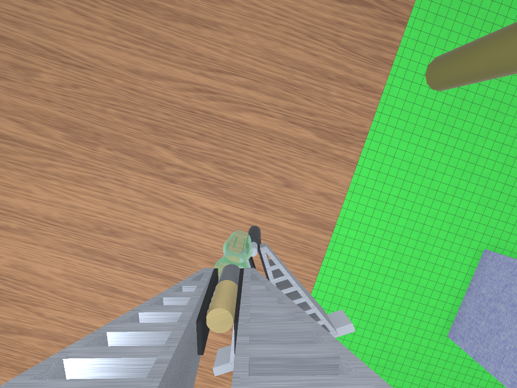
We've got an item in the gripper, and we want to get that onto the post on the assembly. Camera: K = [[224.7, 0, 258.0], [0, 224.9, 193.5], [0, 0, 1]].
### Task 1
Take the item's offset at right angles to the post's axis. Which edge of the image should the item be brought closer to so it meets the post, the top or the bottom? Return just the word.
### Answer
bottom
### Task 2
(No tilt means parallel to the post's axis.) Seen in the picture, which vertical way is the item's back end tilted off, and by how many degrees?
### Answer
Down, 9°
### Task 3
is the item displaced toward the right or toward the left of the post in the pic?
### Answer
toward the left
